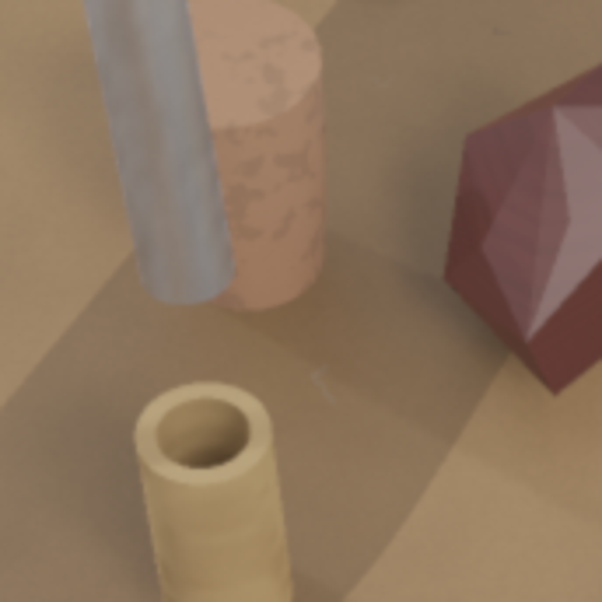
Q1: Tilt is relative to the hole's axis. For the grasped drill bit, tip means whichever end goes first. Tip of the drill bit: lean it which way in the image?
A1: Left

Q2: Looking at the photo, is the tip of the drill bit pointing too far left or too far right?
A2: It's pointing too far right.

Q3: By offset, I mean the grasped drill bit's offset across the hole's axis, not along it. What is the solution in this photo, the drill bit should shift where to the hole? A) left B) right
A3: A

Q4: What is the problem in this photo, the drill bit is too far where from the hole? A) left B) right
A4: B

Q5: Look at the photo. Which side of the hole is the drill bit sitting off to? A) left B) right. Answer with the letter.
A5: B

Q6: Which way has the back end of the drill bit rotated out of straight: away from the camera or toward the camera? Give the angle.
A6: Away from the camera, 2.0°

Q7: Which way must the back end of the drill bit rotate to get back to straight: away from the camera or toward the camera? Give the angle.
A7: Toward the camera, 2.0°

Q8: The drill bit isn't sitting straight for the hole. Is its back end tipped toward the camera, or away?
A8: Away
